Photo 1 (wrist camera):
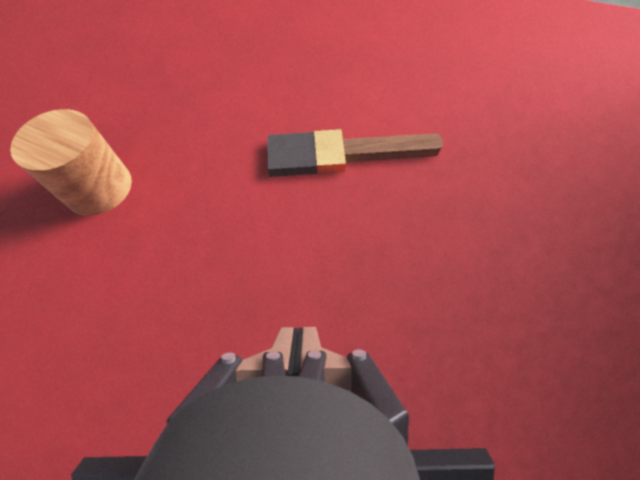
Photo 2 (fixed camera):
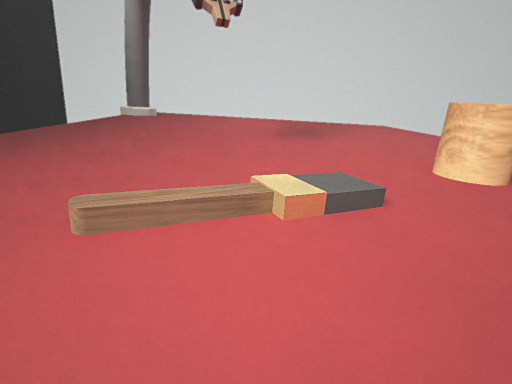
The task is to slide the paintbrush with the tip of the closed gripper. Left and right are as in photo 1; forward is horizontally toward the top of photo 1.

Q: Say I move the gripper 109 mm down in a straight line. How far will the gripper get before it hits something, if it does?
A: All the way
